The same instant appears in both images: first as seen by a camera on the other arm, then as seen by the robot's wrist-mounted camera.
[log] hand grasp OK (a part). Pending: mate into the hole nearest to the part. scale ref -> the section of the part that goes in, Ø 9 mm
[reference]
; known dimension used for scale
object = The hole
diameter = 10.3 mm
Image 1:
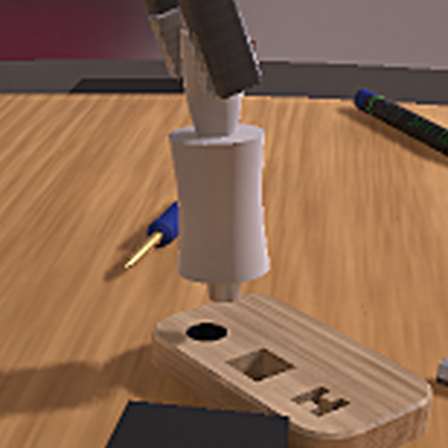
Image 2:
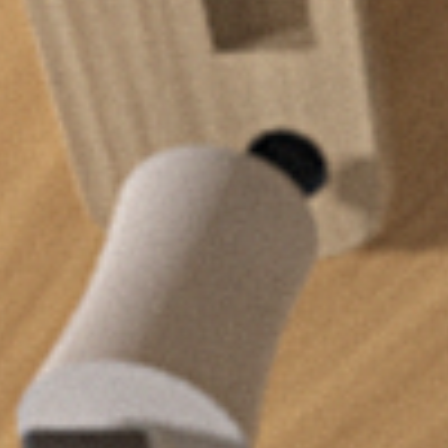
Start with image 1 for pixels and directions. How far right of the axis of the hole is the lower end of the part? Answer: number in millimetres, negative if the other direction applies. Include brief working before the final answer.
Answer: Tip at [224, 296], hole at [206, 332]
Gap along the axis ≈ 10.0 mm
Pushed straight in, it lands at [224, 331]
Its miss has a component of 18.0 px right
Scale that way ≈ 3.79 px/mm
Offset = 18.0 / 3.79 = 4.7 mm
So: 4.7
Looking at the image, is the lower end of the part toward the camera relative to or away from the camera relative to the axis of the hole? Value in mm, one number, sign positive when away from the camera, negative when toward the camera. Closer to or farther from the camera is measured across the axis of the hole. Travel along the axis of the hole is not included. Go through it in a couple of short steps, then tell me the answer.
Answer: Image 1: tip at [224, 296], hole at [206, 332]
Image 2: tip at [233, 190], hole at [286, 166]
Let g be the gap along the axis, d the offset away from image 1's camera, and s the offset to the right in image 1
s ≈ 4.8 mm
In image 1 it looks 9.2 mm out along the axis: 0.89 g + 0.45 d = 9.2
In image 2 it looks 5.2 mm out along the axis: 0.54 g + 0.83 d - 0.14 s = 5.2
Solving: g = 10.1 mm, d = 0.5 mm
So: 0.5
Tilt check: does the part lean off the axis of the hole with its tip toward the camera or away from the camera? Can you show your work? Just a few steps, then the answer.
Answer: If it were straight, the part would be seen about 65° from end-on
It's seen about 69° from end-on
Its tail end leans 69 - 65 = 4° away from the camera, so its tip points toward the camera
So: Toward
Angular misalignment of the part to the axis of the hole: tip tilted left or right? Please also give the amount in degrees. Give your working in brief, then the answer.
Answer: Tip at [224, 296]
30 mm back along its center line: [219, 185]
If it were straight, that would be at [224, 187]
The difference has a component of 4.9 px left
At about 4.03 px/mm, that's 4.9 / 4.03 = 1.2 mm
Its tail end leans asin(1.2 / 30) = 2° that way, so its tip points right
So: Right, 2°
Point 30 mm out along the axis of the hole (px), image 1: [205, 225]
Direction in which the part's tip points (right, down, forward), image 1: [0.09, 0.86, 0.50]
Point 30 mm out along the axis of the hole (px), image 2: [230, 304]
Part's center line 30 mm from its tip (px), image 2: [168, 357]
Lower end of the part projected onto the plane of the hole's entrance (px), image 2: [251, 150]
